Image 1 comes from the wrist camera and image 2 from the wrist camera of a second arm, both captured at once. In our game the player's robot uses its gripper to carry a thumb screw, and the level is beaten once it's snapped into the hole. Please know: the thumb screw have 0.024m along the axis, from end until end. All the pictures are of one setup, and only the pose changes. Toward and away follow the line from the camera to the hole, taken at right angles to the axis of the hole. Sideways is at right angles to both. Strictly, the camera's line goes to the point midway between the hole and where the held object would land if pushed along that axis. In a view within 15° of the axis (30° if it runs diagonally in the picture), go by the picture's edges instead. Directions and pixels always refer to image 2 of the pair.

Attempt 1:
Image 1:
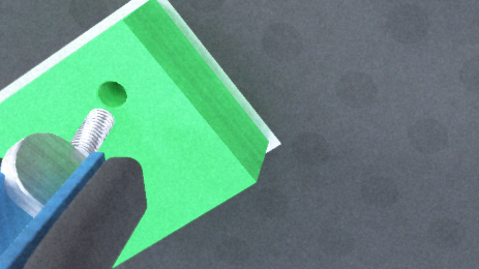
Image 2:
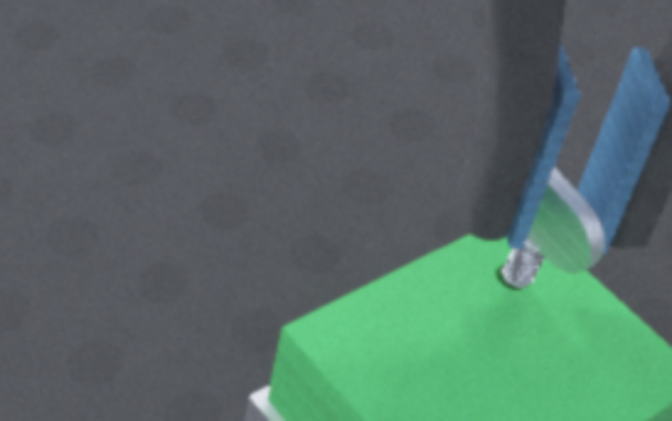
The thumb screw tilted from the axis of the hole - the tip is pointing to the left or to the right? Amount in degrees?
left, 4°

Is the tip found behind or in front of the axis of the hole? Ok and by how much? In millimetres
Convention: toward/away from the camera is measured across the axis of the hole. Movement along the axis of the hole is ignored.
in front, 3.1 mm

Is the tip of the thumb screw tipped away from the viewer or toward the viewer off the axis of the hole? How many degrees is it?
away, 11°

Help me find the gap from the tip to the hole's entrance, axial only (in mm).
3.7 mm

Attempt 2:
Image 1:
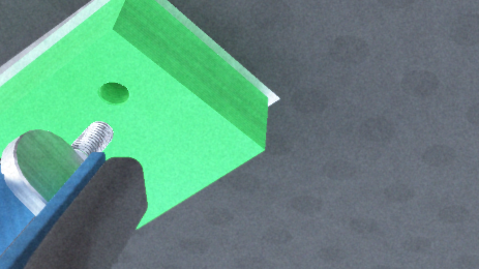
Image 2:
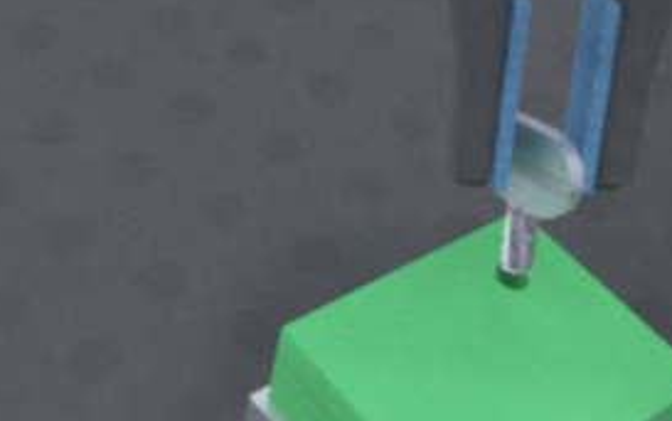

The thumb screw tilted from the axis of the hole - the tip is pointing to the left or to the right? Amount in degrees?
right, 11°

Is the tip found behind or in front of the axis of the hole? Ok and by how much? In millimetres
in front, 4.3 mm

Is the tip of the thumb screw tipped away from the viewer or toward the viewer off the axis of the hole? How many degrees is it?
toward, 14°

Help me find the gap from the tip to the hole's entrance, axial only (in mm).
6.4 mm

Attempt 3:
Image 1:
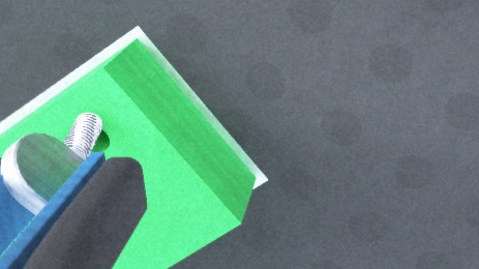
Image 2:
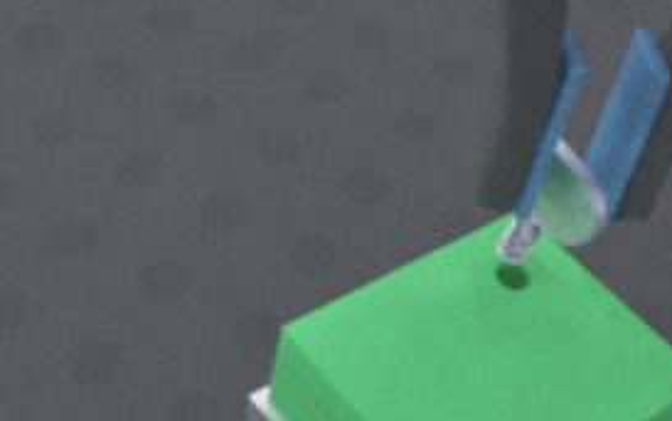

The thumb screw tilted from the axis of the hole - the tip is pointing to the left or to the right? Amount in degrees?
left, 9°

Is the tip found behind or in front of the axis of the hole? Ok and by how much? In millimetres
behind, 4.1 mm

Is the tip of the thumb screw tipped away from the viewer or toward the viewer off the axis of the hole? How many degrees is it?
away, 4°

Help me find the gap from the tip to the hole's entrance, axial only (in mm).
1.0 mm

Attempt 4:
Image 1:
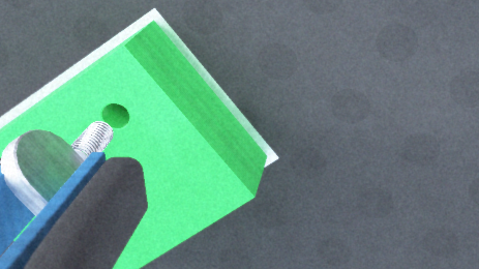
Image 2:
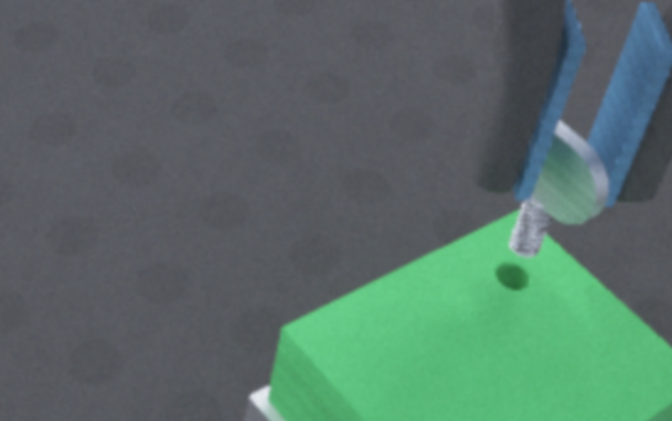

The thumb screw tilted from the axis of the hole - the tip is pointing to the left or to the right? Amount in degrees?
0°

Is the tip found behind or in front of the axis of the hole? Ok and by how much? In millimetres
0.0 mm

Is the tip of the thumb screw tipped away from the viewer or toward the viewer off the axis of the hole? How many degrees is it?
0°

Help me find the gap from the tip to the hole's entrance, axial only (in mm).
6.7 mm
